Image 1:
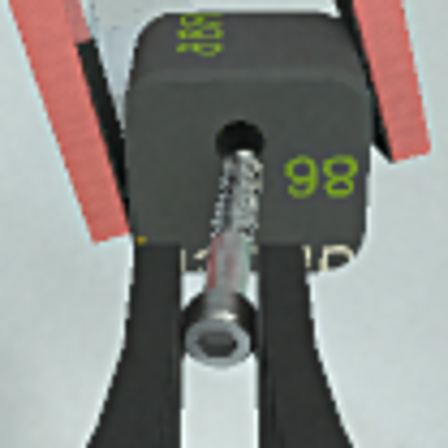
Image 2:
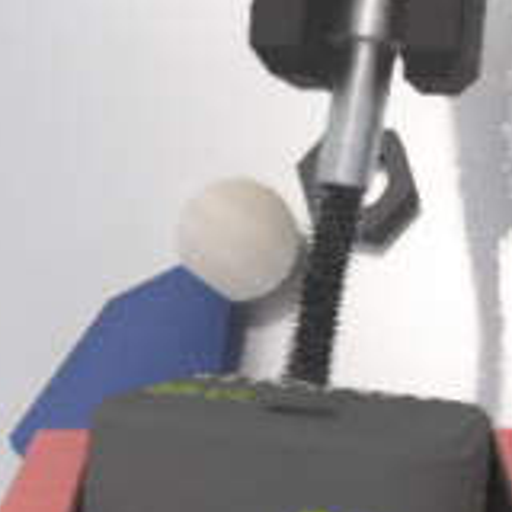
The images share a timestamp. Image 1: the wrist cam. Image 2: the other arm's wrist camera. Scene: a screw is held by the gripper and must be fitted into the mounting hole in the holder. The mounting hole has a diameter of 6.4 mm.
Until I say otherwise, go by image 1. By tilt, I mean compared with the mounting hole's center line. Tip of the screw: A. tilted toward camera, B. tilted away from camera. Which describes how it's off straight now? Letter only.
A
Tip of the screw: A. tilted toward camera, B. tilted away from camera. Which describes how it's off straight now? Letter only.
A
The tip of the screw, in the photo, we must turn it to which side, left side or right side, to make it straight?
left
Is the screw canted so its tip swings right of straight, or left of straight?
Right
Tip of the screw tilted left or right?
Right
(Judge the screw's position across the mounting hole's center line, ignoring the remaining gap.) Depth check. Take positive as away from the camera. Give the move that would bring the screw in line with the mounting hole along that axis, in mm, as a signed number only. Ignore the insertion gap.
-2
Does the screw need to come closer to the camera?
Yes.
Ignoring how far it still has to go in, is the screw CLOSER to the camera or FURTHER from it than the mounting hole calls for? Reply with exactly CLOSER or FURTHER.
FURTHER
